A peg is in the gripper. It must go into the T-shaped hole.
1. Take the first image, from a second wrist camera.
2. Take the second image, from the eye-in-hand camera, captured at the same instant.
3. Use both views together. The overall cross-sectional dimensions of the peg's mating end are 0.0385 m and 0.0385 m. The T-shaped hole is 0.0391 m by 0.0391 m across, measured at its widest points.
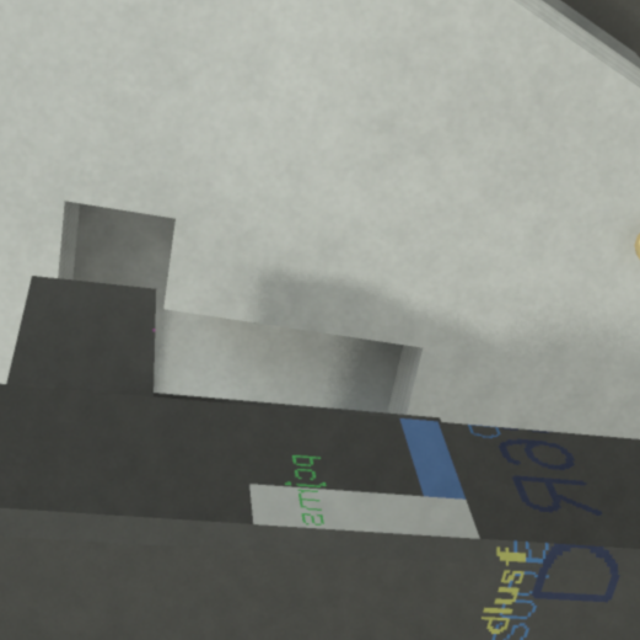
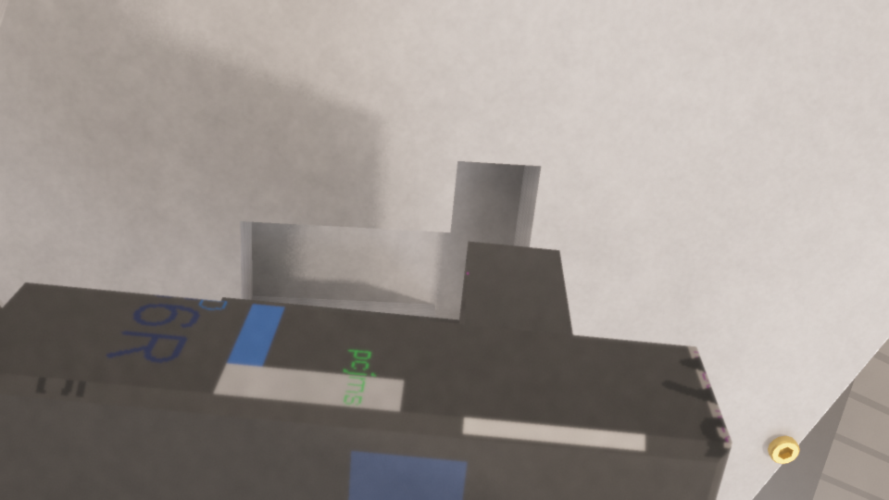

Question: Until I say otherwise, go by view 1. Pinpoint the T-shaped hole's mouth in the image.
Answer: [231, 394]
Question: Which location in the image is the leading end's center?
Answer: [226, 471]
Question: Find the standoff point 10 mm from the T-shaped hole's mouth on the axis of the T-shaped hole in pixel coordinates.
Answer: [226, 444]
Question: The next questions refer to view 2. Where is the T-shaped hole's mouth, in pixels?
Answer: [383, 288]
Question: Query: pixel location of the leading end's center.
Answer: [381, 369]
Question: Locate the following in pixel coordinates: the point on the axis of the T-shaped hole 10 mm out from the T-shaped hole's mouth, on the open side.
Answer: [383, 326]
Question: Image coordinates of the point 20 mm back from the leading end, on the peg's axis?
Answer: [362, 478]
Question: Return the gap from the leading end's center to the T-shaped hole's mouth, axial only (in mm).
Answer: 17 mm
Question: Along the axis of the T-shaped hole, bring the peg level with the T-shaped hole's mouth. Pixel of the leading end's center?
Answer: [381, 298]
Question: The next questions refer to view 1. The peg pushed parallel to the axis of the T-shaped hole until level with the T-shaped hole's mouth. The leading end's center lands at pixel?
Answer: [235, 381]
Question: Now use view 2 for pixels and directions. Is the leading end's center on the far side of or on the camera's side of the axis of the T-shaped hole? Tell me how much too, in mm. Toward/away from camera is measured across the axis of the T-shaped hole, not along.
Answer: Far side, 2 mm
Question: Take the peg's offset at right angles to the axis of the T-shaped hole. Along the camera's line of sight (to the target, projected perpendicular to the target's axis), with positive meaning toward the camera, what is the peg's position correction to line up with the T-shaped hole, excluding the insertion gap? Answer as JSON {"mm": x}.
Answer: {"mm": 2}
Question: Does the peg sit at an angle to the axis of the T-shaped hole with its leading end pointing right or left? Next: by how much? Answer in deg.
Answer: Right, 6 degrees
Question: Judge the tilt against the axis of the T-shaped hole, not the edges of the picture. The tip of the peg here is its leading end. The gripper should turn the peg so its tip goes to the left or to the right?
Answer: So the tip goes to the left.
